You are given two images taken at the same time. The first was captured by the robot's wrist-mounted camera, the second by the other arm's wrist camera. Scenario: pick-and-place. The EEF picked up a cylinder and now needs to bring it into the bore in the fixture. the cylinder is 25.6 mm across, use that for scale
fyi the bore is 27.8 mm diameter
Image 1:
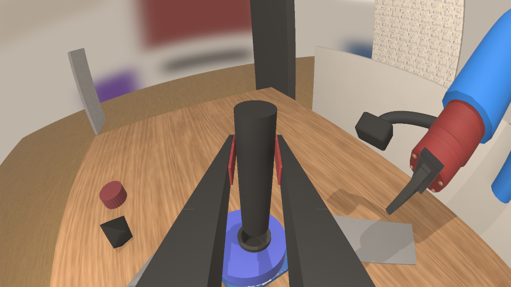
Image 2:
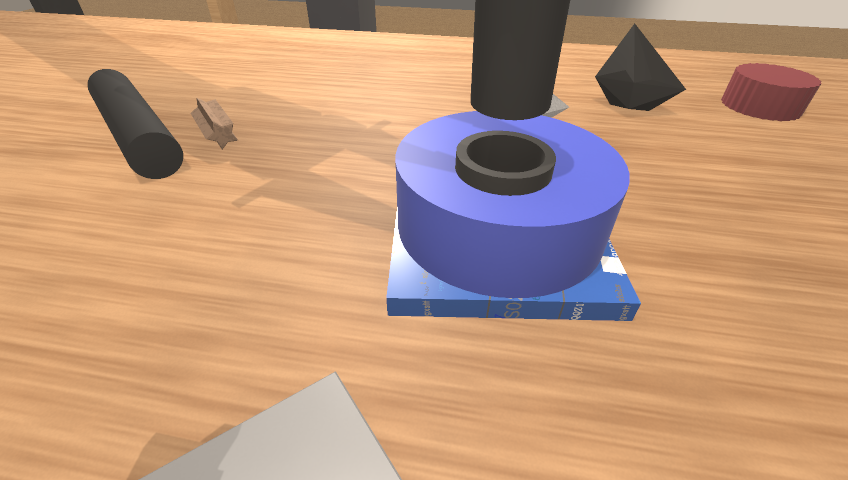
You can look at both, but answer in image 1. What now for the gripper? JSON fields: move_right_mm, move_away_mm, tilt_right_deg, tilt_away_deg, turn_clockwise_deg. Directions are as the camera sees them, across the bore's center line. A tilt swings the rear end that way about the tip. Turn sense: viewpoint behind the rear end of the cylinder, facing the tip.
{"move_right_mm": -2.6, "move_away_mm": 0.2, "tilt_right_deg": -4, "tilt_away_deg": 0, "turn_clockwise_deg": 0}
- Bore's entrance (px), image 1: (254, 235)
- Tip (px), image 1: (255, 225)
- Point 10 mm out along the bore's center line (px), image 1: (253, 230)
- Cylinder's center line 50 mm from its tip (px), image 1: (255, 191)
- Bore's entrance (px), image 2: (505, 152)
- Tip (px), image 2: (510, 101)
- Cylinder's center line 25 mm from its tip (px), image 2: (519, 17)
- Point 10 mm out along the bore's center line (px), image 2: (509, 126)
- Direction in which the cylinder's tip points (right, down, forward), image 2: [0.03, 0.73, 0.68]
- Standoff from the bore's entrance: 19.5 mm
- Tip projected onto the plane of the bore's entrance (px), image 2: (502, 155)
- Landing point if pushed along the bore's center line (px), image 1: (256, 235)
